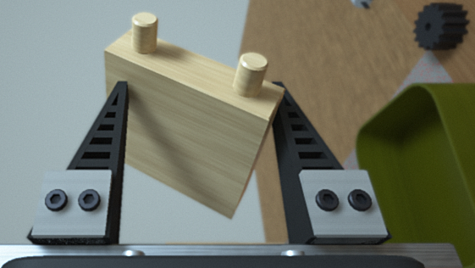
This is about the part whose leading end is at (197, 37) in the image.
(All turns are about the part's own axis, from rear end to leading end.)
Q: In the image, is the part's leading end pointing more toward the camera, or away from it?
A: toward

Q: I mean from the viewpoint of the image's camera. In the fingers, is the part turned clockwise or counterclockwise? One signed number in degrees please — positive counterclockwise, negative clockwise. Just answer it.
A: -29
